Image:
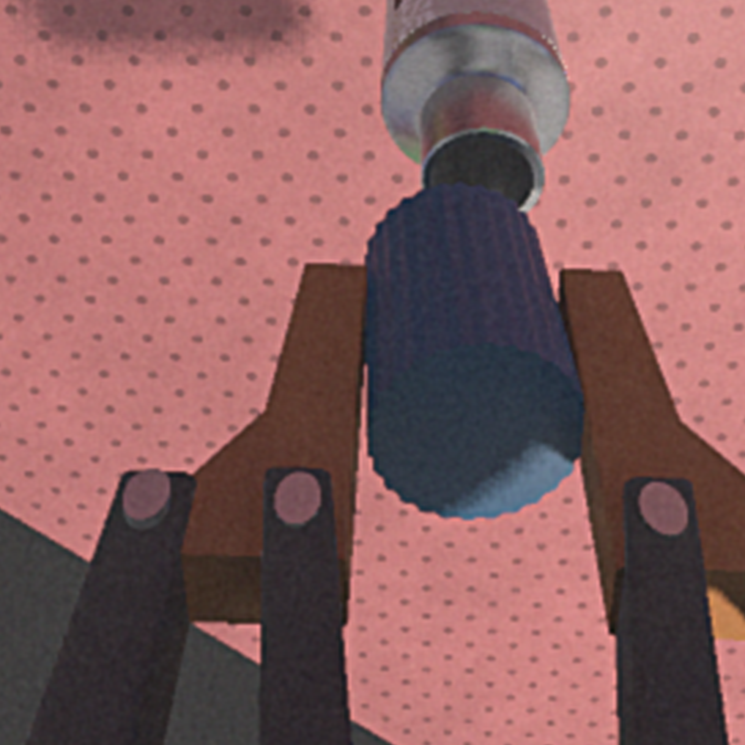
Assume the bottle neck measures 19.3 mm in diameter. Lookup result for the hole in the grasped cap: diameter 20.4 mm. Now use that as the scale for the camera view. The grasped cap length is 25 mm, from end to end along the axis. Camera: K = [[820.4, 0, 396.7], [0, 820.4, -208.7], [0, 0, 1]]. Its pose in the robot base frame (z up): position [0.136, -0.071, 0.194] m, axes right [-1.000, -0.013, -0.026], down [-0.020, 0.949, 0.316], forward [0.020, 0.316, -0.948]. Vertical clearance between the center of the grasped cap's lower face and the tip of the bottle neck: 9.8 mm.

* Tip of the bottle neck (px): (482, 181)
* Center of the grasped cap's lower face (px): (453, 259)
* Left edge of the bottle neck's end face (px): (420, 183)
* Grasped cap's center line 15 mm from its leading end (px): (466, 352)
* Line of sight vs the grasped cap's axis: 43°
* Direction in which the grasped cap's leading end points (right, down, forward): [-0.04, -0.23, 0.97]
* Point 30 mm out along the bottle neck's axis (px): (501, 374)
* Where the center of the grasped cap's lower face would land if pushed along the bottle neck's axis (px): (450, 205)

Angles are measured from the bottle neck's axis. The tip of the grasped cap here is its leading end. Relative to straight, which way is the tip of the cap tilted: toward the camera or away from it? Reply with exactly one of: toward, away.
away

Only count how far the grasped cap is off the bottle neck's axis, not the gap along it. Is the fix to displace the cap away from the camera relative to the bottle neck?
No

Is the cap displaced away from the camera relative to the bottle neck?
Yes

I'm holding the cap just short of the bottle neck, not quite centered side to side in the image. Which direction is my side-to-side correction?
Rightward.

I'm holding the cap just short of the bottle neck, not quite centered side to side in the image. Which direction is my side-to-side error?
Leftward.

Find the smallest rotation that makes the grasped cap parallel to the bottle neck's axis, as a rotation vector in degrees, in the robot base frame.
[-5, 4, 0]

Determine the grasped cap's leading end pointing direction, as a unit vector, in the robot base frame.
[0.07, 0.09, -0.99]

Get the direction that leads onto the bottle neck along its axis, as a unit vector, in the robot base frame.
[0.00, 0.00, -1.00]

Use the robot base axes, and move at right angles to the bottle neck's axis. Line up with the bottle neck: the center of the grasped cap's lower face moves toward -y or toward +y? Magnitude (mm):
4.9 mm -y

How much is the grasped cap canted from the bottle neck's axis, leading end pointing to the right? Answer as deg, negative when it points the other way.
-4

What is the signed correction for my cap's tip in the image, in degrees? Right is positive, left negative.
4°
